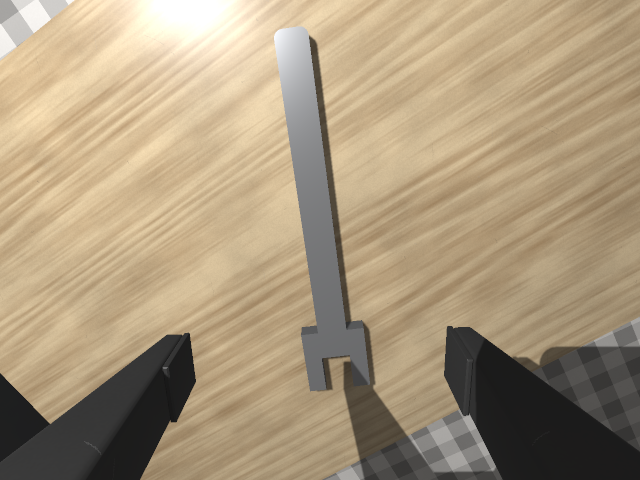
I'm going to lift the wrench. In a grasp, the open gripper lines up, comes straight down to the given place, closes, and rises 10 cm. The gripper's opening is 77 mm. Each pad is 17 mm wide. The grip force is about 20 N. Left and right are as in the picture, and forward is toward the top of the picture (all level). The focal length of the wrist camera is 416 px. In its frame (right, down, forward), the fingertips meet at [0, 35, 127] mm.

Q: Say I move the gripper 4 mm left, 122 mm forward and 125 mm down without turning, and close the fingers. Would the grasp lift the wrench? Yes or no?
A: No
